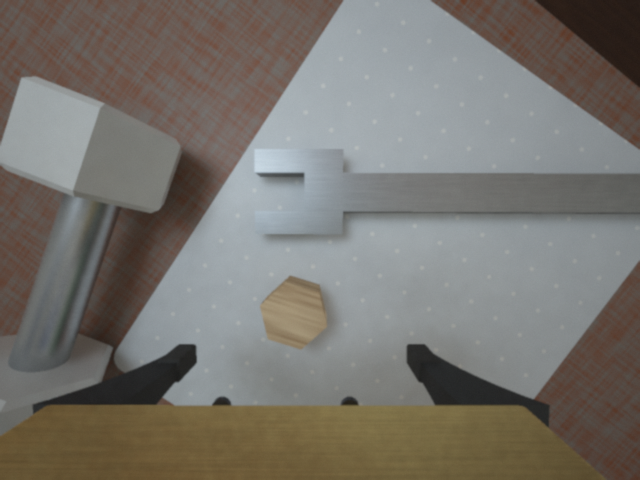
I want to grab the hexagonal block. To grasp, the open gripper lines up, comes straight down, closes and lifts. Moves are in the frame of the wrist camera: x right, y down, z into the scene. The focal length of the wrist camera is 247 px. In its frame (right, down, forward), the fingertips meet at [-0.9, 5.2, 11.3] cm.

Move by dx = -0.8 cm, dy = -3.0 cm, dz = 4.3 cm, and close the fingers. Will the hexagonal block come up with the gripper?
No.
